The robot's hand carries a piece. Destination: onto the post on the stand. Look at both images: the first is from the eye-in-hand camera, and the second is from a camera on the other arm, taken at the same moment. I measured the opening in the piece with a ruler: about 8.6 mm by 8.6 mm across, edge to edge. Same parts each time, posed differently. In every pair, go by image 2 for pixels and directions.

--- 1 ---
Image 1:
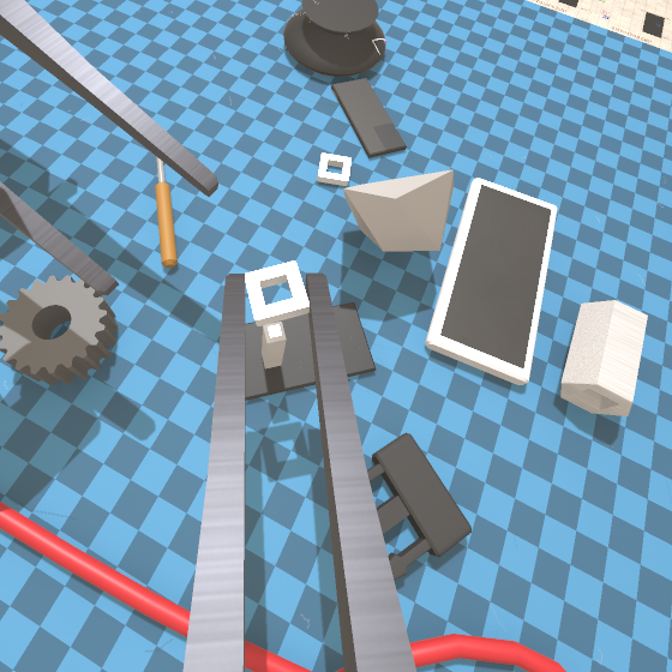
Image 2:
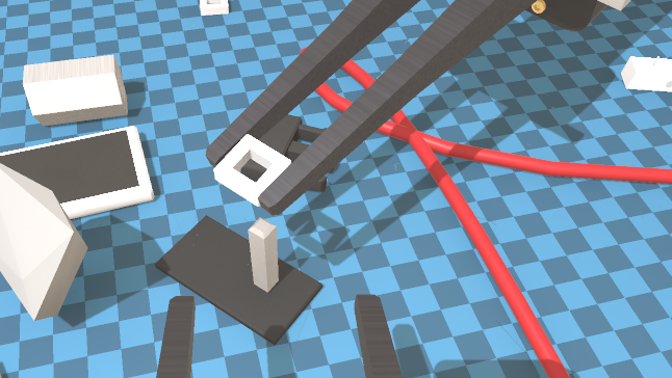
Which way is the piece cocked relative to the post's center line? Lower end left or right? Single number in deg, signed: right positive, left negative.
-2

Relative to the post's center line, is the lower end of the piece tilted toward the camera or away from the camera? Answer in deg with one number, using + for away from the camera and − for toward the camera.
10

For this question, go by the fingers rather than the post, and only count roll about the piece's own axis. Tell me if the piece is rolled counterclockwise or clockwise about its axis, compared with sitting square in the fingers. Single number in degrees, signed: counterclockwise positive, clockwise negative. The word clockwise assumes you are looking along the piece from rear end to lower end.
11

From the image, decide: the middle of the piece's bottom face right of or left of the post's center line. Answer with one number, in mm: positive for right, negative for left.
-1.6

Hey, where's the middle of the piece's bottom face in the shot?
[253, 174]

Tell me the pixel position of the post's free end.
[262, 225]

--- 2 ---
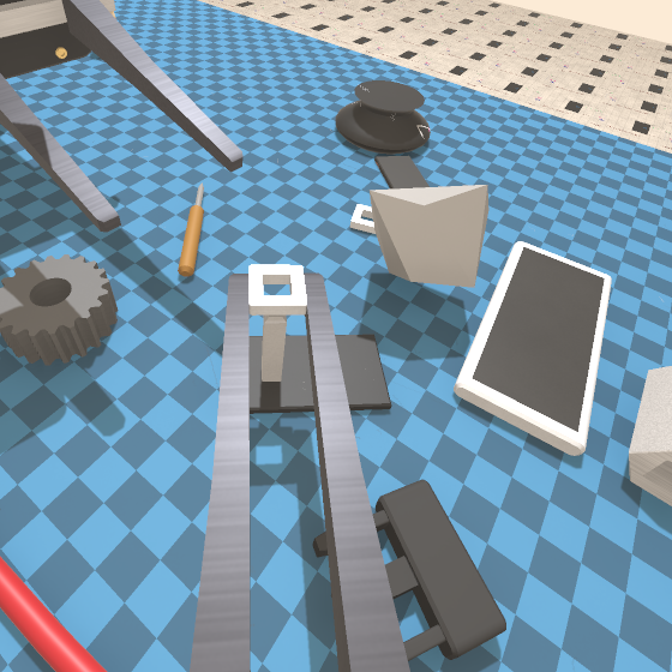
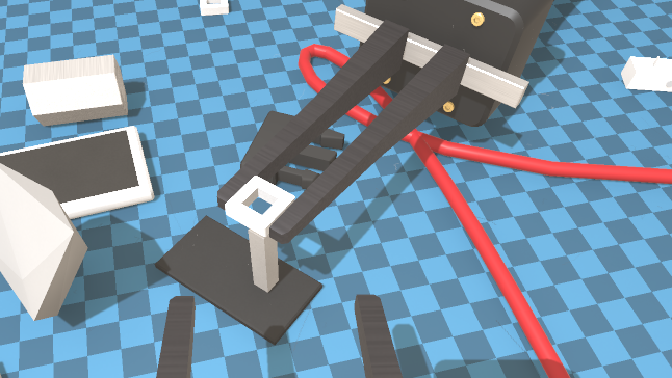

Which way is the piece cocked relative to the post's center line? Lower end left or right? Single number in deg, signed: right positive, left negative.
0

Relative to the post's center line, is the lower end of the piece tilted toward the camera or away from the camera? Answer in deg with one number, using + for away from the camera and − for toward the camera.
0

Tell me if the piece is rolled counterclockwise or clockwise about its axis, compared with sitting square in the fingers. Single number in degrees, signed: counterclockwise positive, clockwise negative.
0

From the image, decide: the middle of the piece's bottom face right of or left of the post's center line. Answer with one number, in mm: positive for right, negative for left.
-0.1

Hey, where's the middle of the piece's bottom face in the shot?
[260, 210]

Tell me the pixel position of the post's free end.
[262, 225]

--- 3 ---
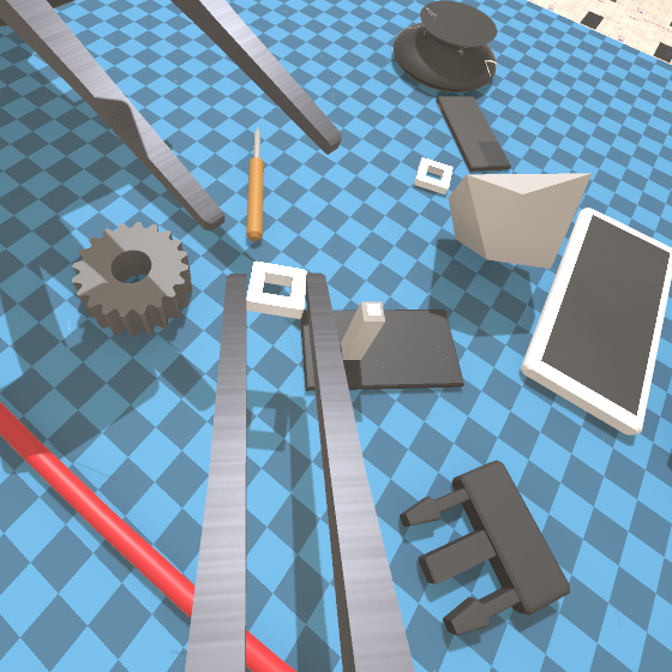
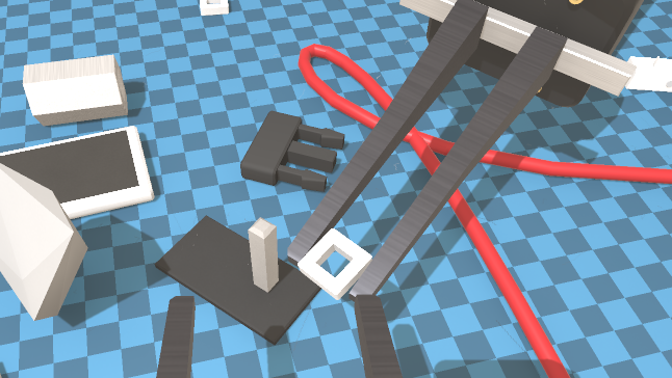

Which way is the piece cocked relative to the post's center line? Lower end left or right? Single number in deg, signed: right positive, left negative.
11

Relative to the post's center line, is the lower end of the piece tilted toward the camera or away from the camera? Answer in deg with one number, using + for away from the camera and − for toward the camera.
8

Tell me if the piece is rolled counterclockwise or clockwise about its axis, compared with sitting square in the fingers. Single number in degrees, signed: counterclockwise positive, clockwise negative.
-8

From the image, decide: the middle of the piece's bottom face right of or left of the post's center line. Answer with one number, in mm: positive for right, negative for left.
24.9

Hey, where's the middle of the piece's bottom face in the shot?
[336, 266]

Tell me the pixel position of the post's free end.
[262, 225]

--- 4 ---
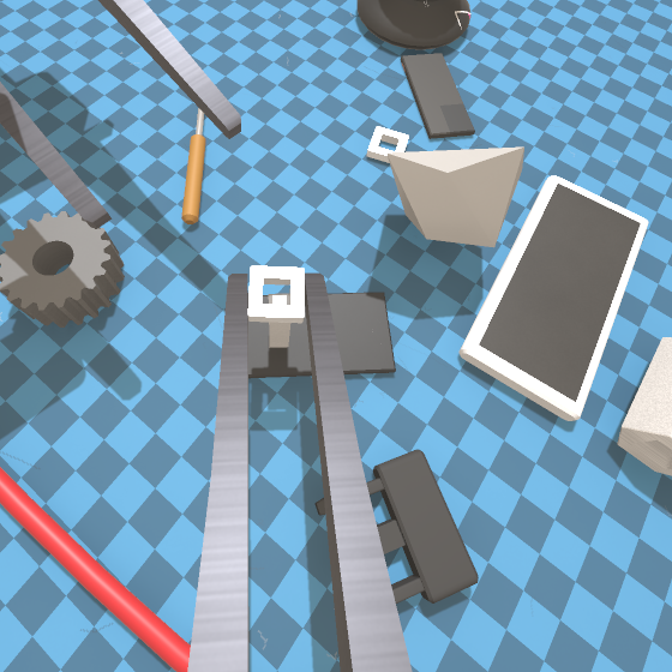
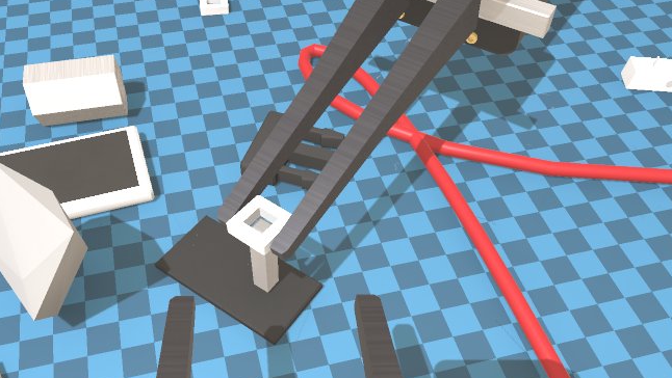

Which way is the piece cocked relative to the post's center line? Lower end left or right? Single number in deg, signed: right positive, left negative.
2

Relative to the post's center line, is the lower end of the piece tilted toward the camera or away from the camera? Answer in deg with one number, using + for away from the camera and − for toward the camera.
-1

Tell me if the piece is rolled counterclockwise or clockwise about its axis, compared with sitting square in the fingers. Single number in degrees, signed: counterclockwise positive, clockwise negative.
-3

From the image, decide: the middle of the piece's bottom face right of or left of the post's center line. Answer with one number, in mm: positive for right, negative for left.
-0.2

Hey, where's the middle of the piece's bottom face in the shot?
[261, 228]

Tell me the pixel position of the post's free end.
[262, 225]
